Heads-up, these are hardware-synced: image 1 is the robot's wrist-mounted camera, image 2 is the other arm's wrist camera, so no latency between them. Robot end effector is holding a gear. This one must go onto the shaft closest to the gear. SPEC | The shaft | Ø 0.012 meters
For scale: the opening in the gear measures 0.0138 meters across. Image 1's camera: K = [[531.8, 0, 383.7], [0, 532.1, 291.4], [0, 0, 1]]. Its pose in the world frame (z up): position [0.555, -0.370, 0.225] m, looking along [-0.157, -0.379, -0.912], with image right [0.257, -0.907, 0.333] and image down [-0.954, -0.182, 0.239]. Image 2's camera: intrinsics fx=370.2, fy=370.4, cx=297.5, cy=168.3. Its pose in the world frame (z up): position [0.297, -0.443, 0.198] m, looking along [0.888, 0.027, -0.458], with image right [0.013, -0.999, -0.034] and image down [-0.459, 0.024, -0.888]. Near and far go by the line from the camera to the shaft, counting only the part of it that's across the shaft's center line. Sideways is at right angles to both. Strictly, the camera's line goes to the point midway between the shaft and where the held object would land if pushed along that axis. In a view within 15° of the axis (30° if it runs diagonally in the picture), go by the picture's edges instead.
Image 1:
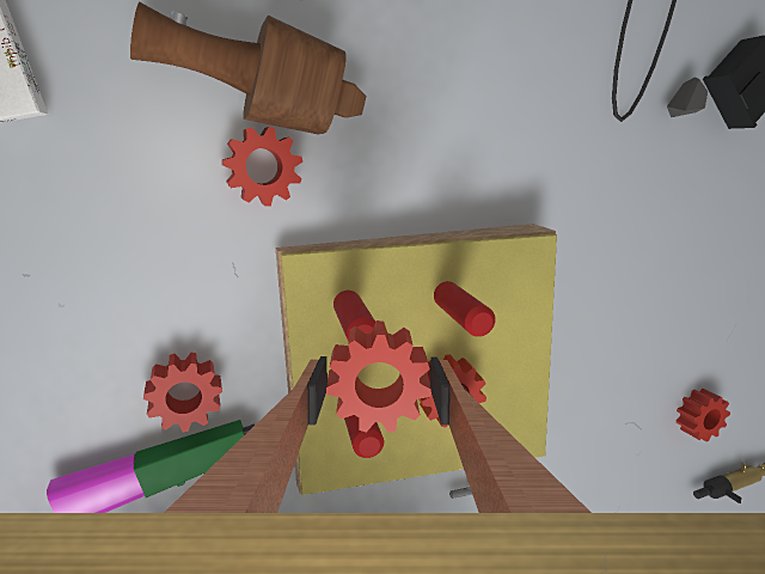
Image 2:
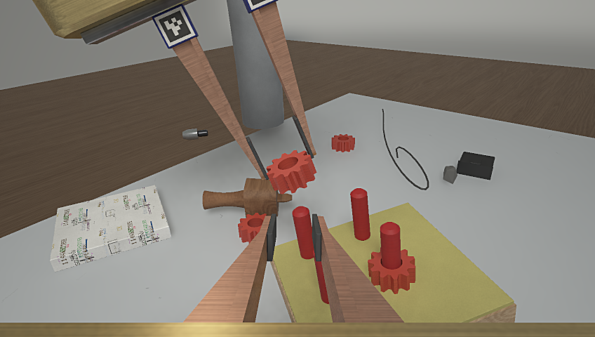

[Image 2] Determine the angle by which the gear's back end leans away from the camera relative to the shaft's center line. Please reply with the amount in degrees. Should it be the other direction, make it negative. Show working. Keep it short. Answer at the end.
Leading end at (294,179)
10 mm back along its center line: (289,167)
If it were straight, that would be at (292,166)
The difference has a component of 0.1 px towards the camera
At about 0.75 px/mm, that's 0.1 / 0.75 = 0.1 mm
Its back end leans asin(0.1 / 10) = 1° that way, so its leading end points away from the camera
So: -1

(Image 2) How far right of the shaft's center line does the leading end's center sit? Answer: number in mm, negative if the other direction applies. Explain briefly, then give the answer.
Leading end at (294,179), shaft at (300,209)
Gap along the axis ≈ 25.2 mm
Pushed straight on, it lands at (300,210)
Its miss has a component of 0.2 px right
Scale that way ≈ 1.46 px/mm
Offset = 0.2 / 1.46 = 0.1 mm
So: 0.1

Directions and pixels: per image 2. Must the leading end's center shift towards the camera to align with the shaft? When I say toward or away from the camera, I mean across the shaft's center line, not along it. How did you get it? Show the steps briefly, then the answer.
Image 2: leading end at (294,179), shaft at (300,209)
Image 1: leading end at (378,367), shaft at (364,335)
Let g be the gap along the axis, d the offset away from image 2's camera, and s the offset to the right in image 2
s ≈ 0.1 mm
In image 2 it looks 19.7 mm out along the axis: 0.82 g + 0.58 d = 19.7
In image 1 it looks 10.7 mm out along the axis: 0.37 g - 0.76 d + 0.53 s = 10.7
Solving: g = 25.2 mm, d = -1.7 mm
So: No

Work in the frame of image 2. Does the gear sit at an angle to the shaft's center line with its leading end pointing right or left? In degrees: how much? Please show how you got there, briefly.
Leading end at (294,179)
10 mm back along its center line: (289,167)
If it were straight, that would be at (292,166)
The difference has a component of 2.9 px left
At about 1.57 px/mm, that's 2.9 / 1.57 = 1.8 mm
Its back end leans asin(1.8 / 10) = 10° that way, so its leading end points right
So: Right, 10°
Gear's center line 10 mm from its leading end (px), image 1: (379,381)
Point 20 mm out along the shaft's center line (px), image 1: (375,356)
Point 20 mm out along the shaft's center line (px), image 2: (295,184)
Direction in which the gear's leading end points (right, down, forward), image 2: [0.33, 0.80, 0.50]
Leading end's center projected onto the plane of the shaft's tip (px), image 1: (363,339)

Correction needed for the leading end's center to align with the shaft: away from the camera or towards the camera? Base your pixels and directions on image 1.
Towards

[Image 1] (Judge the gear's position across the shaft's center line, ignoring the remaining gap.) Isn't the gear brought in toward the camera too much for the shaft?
No
